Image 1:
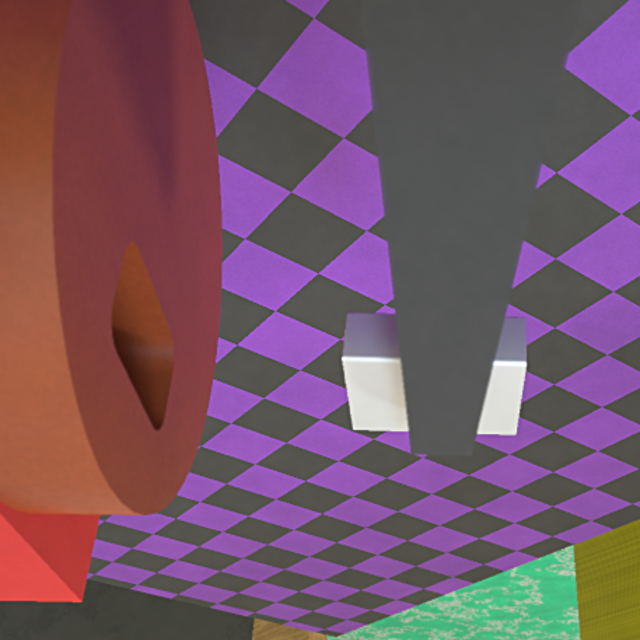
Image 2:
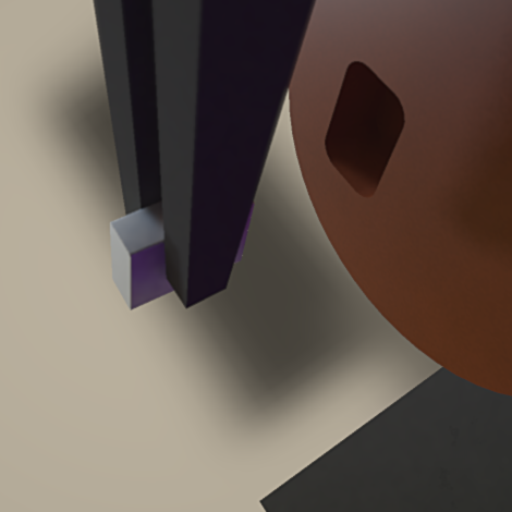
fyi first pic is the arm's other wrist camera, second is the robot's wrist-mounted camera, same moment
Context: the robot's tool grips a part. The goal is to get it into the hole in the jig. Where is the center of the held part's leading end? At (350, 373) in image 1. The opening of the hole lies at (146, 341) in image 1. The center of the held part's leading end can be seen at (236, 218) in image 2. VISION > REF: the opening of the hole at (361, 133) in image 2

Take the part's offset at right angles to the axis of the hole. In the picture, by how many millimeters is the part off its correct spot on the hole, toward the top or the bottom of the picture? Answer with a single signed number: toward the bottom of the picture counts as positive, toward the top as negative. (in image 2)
+4 mm
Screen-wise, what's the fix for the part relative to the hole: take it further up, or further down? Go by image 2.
Take it further up on the screen.
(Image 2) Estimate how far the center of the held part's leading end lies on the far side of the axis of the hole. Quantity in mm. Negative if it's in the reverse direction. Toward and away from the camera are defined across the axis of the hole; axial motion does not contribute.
7
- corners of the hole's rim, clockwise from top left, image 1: (130, 227), (177, 349), (160, 442), (106, 331)
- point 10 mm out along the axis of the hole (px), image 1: (224, 342)
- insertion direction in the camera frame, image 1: [-1.00, -0.02, 0.01]
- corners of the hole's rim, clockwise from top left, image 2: (352, 50), (411, 110), (368, 206), (320, 151)
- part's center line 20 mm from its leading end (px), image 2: (135, 262)
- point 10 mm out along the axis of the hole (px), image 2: (314, 154)
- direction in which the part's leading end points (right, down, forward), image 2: [0.89, -0.38, 0.26]
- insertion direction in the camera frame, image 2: [0.87, -0.42, 0.26]
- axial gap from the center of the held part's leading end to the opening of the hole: 26 mm
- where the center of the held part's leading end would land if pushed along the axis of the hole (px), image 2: (352, 162)
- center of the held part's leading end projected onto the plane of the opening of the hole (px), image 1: (160, 370)
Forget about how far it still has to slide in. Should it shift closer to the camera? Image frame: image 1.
Yes
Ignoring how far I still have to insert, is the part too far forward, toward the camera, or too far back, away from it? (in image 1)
It's too far back.
